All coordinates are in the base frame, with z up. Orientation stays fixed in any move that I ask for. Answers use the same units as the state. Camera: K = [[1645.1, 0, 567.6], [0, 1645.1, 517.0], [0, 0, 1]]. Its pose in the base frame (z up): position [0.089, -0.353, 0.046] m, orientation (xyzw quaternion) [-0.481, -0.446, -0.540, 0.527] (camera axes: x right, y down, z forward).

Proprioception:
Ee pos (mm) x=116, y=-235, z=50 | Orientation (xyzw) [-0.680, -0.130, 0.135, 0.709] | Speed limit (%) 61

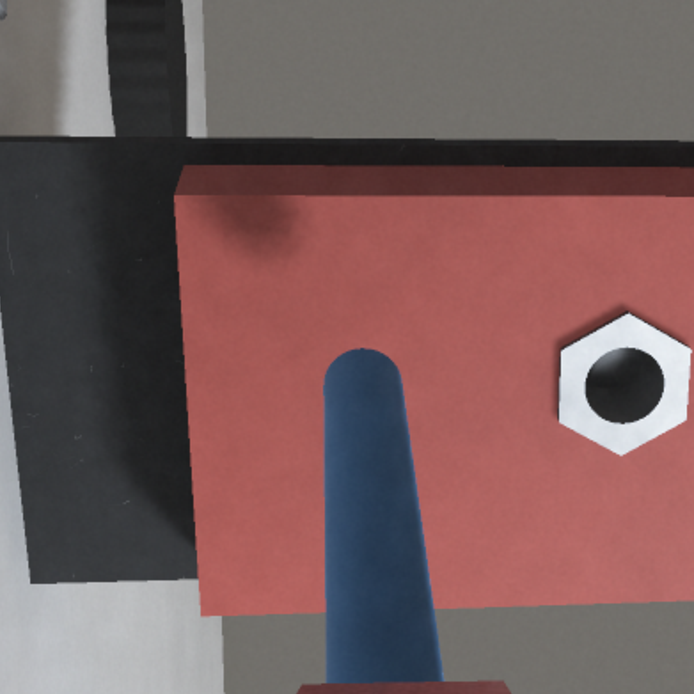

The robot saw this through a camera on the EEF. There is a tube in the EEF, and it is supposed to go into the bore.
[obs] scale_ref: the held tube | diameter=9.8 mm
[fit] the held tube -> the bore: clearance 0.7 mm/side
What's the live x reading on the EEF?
116 mm
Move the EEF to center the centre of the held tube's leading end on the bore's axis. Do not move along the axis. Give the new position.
x=122, y=-233, z=86
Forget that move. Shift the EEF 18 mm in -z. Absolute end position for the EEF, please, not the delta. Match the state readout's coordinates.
x=116, y=-235, z=32
